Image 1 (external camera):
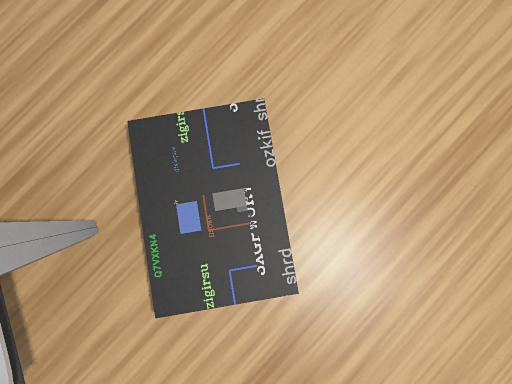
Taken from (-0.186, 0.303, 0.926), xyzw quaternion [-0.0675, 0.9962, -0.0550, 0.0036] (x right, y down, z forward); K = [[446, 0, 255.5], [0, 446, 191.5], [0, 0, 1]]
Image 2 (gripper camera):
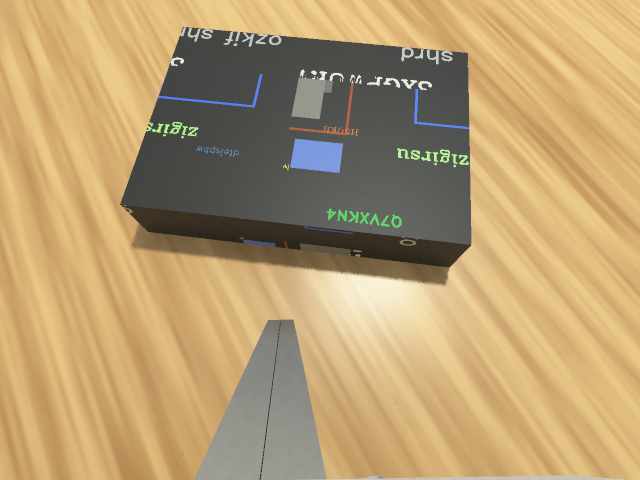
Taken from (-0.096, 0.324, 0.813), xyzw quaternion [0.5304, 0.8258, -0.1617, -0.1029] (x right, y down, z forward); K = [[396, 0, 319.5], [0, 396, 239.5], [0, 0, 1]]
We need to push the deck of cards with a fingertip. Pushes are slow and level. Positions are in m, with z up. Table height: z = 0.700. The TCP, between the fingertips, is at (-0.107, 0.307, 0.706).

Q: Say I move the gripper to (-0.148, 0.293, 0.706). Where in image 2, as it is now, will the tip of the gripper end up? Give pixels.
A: (298, 189)

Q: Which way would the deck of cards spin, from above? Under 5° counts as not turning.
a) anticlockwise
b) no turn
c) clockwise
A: b
